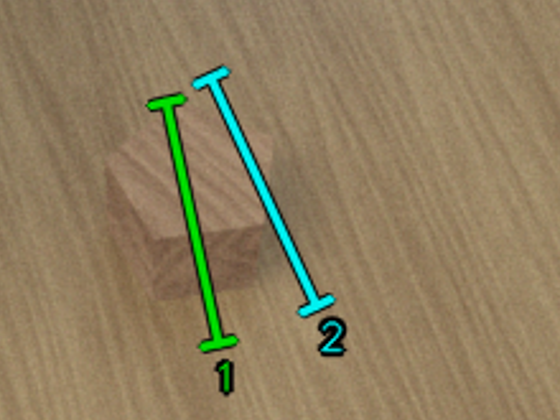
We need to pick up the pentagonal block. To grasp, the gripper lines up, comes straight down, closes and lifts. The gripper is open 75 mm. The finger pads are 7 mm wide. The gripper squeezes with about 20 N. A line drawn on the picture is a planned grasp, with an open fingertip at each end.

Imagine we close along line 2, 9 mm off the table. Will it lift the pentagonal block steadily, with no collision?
No
